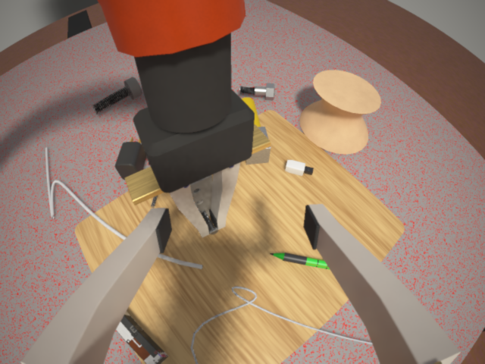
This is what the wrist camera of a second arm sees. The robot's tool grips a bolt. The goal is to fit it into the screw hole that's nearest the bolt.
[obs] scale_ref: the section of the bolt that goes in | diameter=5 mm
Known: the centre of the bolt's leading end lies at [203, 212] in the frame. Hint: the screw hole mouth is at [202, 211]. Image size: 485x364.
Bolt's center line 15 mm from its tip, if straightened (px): [209, 223]
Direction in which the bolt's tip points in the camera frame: [-0.49, -0.73, 0.48]
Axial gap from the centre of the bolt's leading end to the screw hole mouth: 1.0 mm
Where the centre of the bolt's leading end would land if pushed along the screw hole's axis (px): [203, 211]
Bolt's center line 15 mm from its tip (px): [209, 223]
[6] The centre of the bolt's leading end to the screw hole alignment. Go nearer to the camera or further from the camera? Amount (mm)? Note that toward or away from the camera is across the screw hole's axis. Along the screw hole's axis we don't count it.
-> Can't tell exactly from this view: somewhere between 3.0 mm nearer and 7.0 mm further. I'd look again from closer, or from another side.
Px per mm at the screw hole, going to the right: 0.9
